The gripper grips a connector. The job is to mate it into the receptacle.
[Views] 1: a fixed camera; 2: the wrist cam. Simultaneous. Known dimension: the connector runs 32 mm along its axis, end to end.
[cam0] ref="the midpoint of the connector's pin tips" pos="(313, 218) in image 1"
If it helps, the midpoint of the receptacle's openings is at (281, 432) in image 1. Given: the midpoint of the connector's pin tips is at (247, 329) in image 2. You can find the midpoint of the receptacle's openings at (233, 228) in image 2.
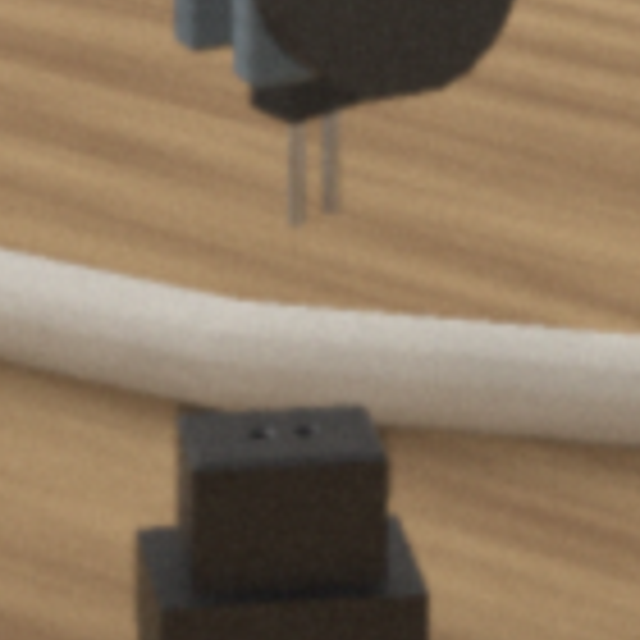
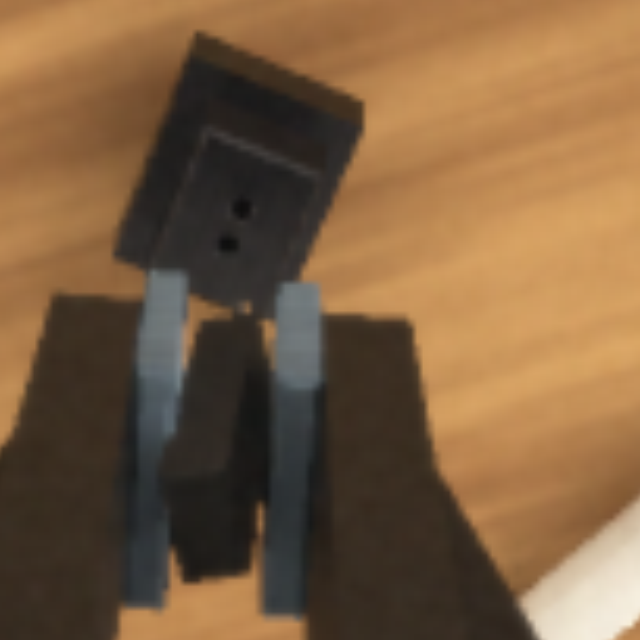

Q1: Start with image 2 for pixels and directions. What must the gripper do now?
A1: Swing the connector's rear end 3 deg right, pivoting on its tip. Turn it 34 deg clockwise, as seen from its rear end. Move the connector 1.3 mm left and 2.5 mm to the near side. Then push it straight in.

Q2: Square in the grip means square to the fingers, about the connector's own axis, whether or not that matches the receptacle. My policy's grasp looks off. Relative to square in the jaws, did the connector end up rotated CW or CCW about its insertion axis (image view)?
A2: CCW

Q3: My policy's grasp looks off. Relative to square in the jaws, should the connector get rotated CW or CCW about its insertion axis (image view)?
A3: CW
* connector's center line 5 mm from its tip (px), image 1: (313, 133)
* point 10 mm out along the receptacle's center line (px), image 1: (282, 260)
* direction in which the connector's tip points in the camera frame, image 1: [-0.02, 0.95, 0.31]
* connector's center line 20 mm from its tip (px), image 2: (222, 442)
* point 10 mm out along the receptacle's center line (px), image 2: (229, 278)
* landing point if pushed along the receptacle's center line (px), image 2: (251, 268)
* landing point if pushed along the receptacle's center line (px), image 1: (312, 417)
